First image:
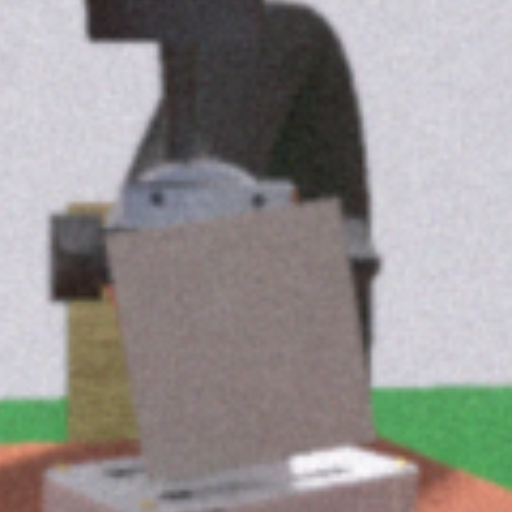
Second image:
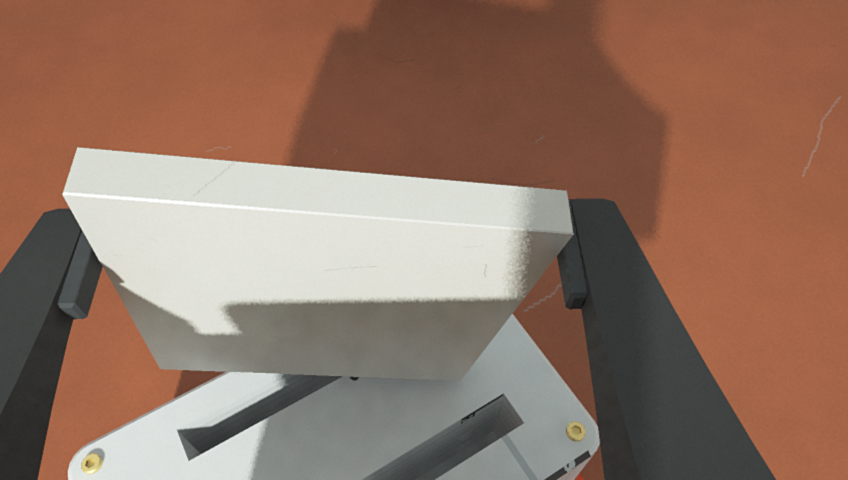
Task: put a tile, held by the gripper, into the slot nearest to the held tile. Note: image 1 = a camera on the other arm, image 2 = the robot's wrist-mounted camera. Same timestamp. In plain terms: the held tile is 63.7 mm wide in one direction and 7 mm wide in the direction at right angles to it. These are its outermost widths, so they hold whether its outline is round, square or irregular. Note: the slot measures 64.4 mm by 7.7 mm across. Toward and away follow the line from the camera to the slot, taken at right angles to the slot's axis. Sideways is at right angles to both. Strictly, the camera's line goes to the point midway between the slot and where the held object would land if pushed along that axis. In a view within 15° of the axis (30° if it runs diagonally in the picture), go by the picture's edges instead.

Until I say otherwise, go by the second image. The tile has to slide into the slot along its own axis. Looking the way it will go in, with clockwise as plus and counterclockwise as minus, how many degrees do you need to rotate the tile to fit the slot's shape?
-30°

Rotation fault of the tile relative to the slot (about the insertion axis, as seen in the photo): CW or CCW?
CW

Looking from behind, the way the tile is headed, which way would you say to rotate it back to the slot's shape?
Counterclockwise.

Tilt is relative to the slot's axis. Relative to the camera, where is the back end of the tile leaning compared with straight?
Toward the camera

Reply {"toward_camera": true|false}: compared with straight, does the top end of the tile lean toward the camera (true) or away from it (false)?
{"toward_camera": true}

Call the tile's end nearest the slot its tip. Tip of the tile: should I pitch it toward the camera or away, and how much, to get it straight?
Toward, 8°

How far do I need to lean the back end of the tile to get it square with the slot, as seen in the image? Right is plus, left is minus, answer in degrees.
-8°

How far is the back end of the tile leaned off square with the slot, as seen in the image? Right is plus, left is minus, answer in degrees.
8°

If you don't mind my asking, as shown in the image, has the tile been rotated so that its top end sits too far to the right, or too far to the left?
Its top end sits 8° too far to the right.
